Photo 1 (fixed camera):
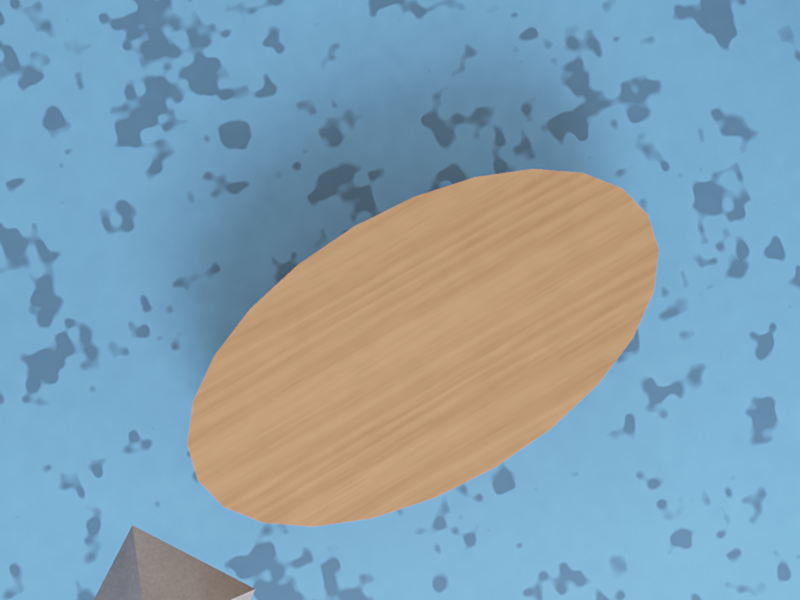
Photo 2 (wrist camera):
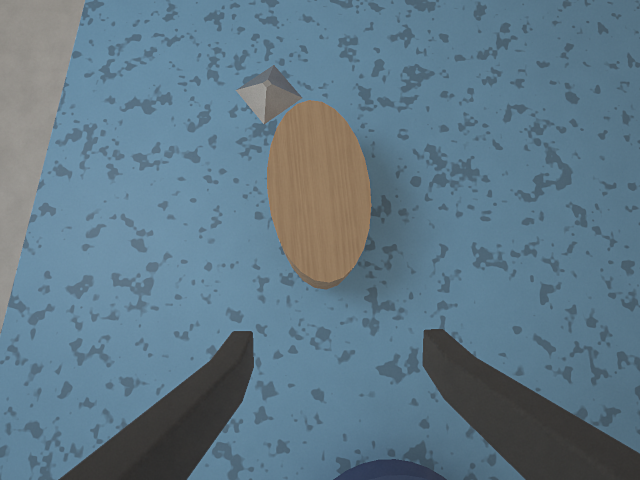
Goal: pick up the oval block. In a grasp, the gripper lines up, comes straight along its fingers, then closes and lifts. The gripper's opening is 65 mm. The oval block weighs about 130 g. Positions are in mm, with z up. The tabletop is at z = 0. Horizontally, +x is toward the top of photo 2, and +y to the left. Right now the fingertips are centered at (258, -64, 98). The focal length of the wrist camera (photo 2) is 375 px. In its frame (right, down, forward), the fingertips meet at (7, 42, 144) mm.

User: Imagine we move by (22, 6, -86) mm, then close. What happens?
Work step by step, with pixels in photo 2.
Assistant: Open fingertips: (265, 304) and (370, 303)
Their height above the table: 12 mm
Way in: clear.
Between the pads: nothing. They close 3 mm to the side of it.
Answer: The fingers miss it, and close on air.
